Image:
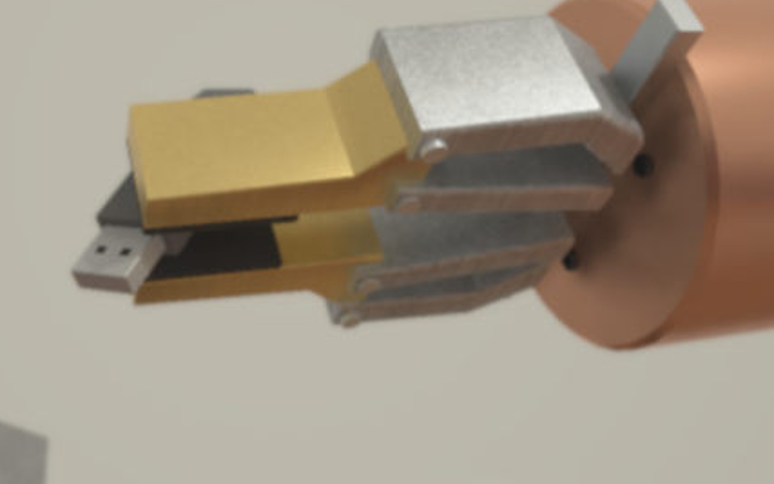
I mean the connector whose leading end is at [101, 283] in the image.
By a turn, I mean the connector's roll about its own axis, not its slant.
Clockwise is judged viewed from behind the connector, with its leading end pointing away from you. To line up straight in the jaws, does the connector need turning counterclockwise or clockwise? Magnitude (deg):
30° counterclockwise

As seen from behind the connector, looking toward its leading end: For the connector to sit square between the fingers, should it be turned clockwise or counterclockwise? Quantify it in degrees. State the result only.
30° counterclockwise

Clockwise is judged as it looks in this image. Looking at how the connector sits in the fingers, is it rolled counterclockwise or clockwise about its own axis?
Counterclockwise

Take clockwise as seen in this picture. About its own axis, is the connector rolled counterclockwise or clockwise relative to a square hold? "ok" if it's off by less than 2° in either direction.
Counterclockwise
